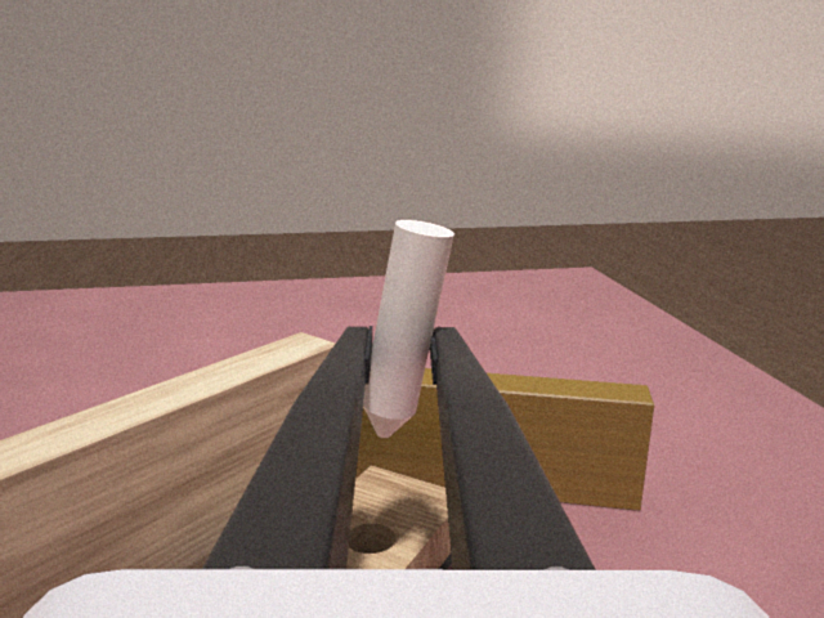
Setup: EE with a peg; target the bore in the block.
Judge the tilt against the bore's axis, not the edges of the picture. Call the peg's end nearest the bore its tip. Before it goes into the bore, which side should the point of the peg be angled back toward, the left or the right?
It should be angled back toward the right.
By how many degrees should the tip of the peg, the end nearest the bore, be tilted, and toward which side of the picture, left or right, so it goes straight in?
10° to the right
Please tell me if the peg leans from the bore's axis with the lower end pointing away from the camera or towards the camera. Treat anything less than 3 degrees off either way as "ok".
ok
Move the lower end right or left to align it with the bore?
left
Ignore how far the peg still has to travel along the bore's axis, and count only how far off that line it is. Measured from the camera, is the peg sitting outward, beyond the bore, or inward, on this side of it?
Inward
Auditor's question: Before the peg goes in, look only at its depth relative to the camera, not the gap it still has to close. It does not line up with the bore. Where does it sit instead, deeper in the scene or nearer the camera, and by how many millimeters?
Nearer the camera, 7.9 mm
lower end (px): (383, 434)
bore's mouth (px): (370, 535)
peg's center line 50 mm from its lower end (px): (416, 268)
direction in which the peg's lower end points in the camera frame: [-0.19, 0.93, 0.31]
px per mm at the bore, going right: 3.2
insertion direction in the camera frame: [-0.01, 0.95, 0.32]
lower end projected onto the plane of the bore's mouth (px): (383, 551)
